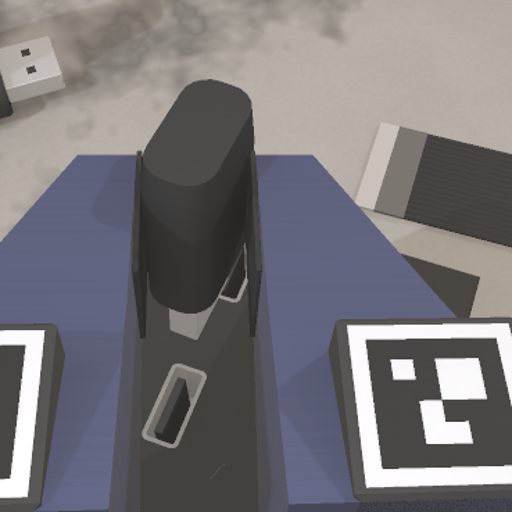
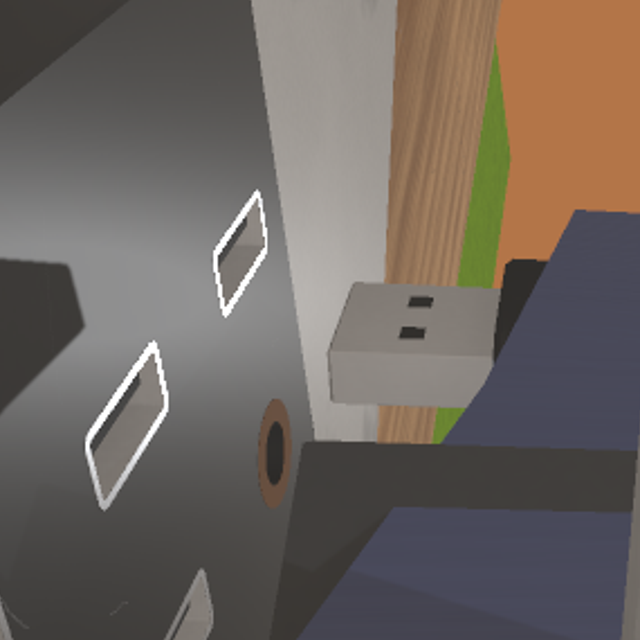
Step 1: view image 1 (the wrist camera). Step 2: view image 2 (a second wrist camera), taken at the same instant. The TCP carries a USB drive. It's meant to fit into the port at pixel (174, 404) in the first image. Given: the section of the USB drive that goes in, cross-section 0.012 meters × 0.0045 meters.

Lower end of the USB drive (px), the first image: (199, 304)
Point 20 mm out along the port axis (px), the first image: (161, 350)
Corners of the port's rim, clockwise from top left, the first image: (176, 366), (203, 375), (173, 445), (145, 435)
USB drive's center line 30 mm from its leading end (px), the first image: (199, 180)
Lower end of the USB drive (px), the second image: (341, 340)
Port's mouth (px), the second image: (129, 422)
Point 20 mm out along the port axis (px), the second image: (422, 432)
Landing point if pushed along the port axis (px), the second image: (186, 334)
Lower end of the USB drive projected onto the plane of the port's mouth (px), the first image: (204, 337)
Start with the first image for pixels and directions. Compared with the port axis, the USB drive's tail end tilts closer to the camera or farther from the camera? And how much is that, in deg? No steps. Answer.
Farther, 2 degrees
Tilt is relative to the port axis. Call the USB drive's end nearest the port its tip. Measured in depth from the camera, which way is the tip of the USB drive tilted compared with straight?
Toward the camera
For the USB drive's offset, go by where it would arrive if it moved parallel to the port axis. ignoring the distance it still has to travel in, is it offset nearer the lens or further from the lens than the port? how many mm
further from the lens, 11 mm
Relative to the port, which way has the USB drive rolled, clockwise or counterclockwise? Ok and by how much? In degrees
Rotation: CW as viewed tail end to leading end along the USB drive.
Clockwise, 2 degrees
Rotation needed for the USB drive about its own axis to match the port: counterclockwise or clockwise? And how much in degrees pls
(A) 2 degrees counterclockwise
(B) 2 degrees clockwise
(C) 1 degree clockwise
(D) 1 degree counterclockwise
A
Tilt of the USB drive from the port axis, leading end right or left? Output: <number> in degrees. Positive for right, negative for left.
-4
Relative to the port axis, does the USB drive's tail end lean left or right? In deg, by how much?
Right, 4 degrees
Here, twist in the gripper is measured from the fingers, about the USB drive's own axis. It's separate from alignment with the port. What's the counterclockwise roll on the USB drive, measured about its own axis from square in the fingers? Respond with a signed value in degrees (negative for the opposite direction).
-25
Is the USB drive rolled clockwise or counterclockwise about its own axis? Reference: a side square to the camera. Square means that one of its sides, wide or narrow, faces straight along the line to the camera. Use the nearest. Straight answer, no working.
Clockwise
